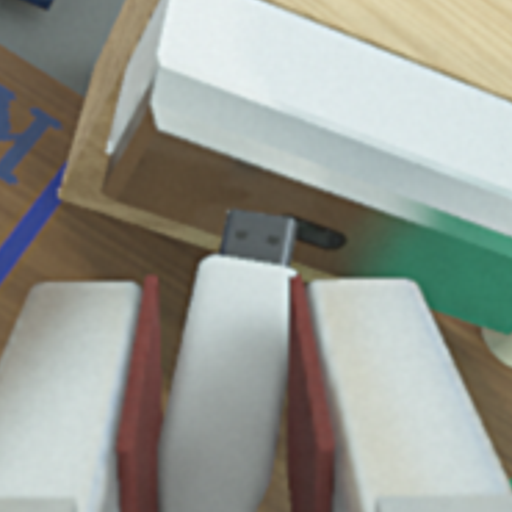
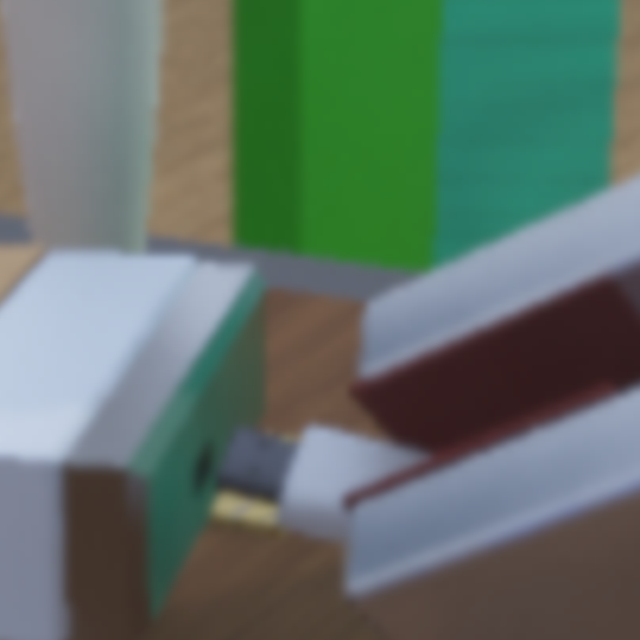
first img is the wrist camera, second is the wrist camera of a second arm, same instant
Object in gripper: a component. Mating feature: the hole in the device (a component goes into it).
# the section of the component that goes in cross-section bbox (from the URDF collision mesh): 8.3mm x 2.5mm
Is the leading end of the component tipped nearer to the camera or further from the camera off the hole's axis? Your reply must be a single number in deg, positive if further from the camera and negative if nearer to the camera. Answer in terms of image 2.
-2
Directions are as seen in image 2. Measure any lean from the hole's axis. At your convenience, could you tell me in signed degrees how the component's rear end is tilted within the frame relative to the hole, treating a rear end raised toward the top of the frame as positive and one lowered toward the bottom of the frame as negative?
-10°
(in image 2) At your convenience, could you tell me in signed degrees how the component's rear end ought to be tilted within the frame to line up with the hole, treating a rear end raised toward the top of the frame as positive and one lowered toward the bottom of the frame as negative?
+10°
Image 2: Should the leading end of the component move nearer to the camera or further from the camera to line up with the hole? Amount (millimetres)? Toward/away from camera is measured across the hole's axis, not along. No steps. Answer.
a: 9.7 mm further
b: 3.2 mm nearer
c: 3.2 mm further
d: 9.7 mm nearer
a
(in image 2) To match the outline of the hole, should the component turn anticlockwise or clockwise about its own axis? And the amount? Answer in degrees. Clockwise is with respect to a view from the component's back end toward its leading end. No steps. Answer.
25° clockwise
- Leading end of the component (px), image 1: (262, 217)
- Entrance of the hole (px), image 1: (309, 232)
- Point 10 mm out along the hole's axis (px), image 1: (306, 301)
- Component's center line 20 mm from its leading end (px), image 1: (229, 384)
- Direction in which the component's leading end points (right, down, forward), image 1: [0.20, -0.80, 0.57]
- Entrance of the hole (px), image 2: (202, 468)
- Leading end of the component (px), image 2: (225, 458)
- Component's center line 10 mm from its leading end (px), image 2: (323, 483)
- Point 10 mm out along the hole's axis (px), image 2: (298, 475)
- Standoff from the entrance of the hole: 4.2 mm
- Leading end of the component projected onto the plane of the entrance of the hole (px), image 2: (184, 455)
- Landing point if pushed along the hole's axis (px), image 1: (264, 189)
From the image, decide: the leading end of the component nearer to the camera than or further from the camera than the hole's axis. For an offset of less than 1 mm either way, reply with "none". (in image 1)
Nearer
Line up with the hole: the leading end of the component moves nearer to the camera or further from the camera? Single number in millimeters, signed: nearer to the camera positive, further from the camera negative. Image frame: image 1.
-7.9
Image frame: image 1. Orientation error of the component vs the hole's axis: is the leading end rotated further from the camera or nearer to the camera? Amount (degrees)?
9° nearer
